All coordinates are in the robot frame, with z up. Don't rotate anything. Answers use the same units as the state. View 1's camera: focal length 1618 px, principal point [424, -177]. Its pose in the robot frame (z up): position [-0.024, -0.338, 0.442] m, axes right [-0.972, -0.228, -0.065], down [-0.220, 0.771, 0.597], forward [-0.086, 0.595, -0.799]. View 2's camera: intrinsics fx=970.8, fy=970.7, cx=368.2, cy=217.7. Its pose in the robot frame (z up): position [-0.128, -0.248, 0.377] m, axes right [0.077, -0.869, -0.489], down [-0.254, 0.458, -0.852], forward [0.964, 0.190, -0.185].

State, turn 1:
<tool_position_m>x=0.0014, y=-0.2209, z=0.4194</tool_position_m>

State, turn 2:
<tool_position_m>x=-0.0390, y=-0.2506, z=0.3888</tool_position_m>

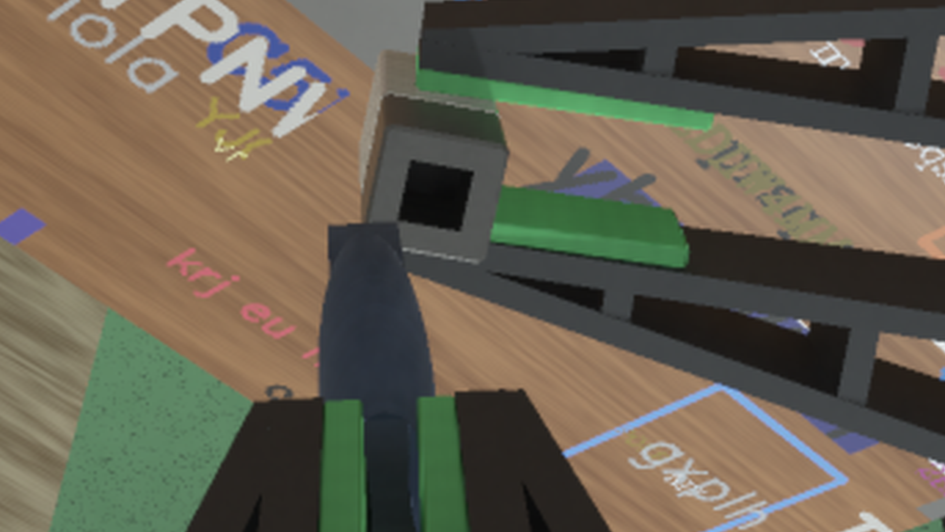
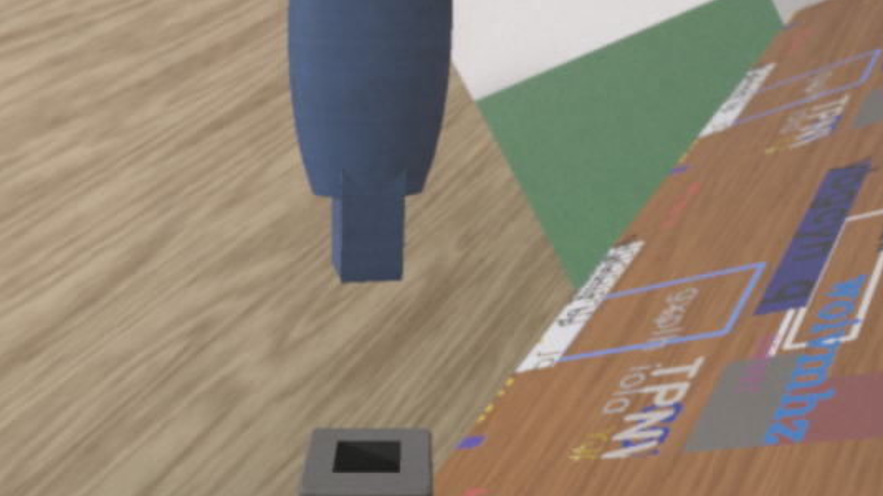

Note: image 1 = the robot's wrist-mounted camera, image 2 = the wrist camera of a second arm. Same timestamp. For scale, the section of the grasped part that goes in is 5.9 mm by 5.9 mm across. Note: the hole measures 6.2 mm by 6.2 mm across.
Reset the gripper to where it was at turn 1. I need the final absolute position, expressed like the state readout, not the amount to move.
x=0.0014, y=-0.2209, z=0.4194
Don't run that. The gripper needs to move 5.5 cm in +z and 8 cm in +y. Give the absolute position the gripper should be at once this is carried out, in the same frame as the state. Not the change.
x=-0.0390, y=-0.1706, z=0.4438
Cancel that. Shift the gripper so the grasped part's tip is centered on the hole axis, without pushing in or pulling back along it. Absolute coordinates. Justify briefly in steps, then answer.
Now at x=-0.0390, y=-0.2506, z=0.3888
Move by x=-0.0071, y=-0.0003, z=-0.0001
x: -0.0390 - 0.0071 = -0.0461
y: -0.2506 - 0.0003 = -0.2509
z: 0.3888 - 0.0001 = 0.3887
Final answer: x=-0.0461, y=-0.2509, z=0.3887
